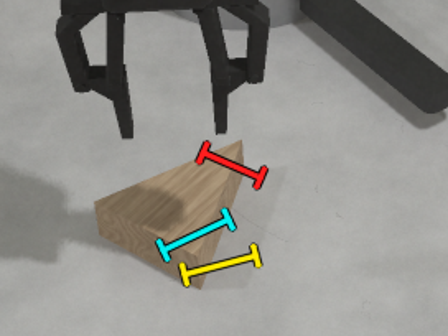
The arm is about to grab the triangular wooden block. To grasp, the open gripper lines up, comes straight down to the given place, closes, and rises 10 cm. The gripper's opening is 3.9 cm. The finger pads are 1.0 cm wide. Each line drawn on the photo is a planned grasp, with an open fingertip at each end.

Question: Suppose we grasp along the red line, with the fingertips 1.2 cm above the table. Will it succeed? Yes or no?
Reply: Yes
